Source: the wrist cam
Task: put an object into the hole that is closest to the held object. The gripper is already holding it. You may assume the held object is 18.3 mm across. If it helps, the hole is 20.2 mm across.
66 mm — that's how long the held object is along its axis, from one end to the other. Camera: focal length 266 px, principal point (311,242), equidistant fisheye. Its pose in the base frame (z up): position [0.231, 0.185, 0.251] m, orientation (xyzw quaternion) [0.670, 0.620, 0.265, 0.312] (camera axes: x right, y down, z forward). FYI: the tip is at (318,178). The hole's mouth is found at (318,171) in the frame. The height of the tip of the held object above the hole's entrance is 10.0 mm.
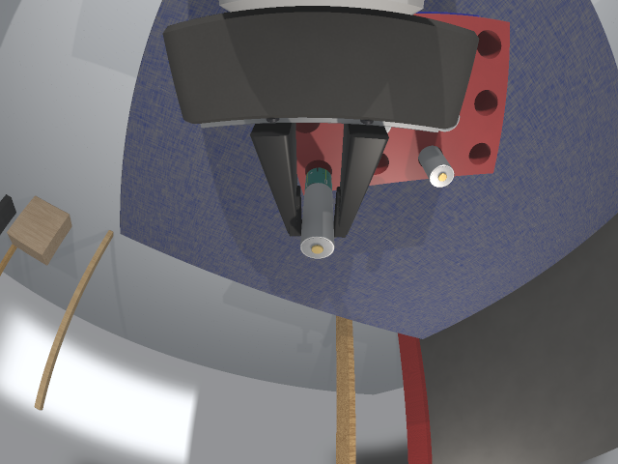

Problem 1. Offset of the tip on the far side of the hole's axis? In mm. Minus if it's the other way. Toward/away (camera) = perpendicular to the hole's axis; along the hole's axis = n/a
-1
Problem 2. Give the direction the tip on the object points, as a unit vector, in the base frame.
[0.00, 0.00, -1.00]
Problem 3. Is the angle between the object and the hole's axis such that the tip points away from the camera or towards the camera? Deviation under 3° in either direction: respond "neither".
neither
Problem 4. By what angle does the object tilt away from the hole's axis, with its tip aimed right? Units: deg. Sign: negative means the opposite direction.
0
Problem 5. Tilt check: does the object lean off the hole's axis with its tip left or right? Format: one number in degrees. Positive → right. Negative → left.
0
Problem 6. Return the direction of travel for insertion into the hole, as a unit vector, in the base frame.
[0.00, 0.00, -1.00]
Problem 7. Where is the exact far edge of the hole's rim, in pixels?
(318,182)
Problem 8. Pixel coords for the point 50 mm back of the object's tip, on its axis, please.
(317,228)
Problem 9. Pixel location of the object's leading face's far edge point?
(318,188)
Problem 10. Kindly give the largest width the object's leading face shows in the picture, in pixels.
26 px
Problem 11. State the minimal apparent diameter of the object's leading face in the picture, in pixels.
21 px
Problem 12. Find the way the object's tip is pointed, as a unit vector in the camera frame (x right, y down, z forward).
[0.03, -0.75, 0.67]
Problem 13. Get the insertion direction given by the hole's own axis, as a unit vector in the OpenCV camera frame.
[0.03, -0.75, 0.67]
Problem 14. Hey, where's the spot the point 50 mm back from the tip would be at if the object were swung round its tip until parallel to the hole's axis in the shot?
(317,228)
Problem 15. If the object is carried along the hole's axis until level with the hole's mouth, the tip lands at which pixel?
(318,170)
